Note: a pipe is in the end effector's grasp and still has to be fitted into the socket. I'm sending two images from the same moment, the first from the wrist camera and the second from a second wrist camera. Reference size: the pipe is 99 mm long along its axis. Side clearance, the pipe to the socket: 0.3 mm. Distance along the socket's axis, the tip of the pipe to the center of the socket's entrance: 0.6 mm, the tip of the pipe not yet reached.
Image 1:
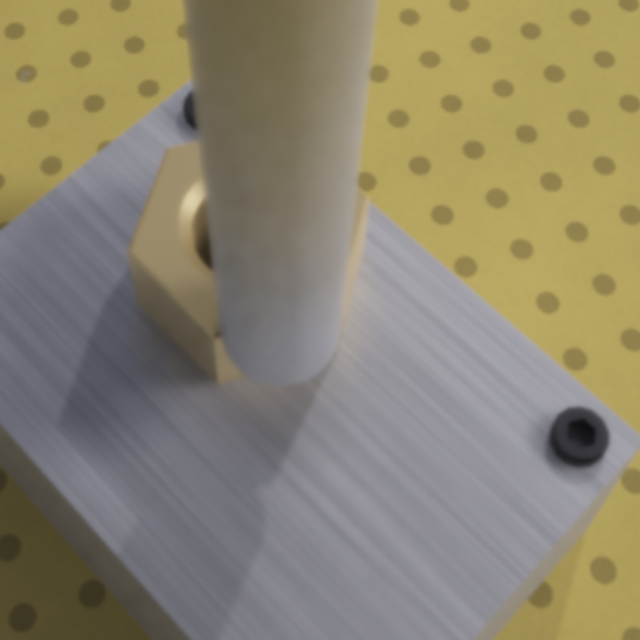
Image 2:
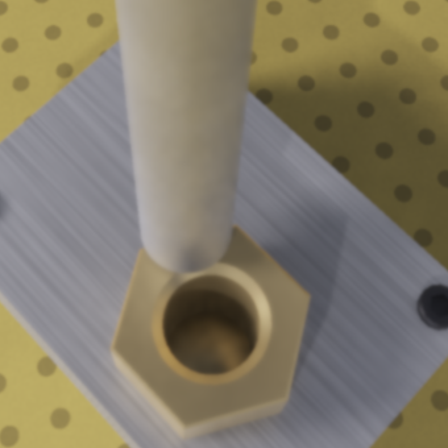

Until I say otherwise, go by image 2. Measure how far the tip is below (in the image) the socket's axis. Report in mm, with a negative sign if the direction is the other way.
-13

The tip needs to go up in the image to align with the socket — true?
No

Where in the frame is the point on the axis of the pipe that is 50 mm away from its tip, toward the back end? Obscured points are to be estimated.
(186, 60)

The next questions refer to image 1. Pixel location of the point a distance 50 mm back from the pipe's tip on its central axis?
(280, 110)

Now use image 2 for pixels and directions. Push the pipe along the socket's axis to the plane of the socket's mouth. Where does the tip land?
(186, 230)

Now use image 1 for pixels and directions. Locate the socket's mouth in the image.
(250, 223)

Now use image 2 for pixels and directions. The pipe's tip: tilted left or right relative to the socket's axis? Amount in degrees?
Left, 0.1°

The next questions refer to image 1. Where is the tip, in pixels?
(280, 326)

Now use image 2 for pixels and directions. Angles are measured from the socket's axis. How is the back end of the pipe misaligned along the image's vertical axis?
Tilted up

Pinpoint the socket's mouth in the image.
(211, 321)

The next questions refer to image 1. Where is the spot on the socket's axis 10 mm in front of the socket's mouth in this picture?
(248, 180)

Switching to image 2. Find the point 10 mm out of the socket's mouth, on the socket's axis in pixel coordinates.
(213, 306)

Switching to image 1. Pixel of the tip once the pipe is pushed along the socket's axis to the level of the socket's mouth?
(280, 328)

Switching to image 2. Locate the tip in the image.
(186, 229)

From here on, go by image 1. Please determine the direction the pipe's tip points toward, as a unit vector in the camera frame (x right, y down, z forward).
[0.00, 0.53, 0.85]

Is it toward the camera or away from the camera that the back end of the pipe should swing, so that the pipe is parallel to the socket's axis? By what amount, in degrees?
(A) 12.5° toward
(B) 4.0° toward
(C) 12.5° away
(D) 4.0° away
D

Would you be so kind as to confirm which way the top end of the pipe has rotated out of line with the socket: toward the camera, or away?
Toward
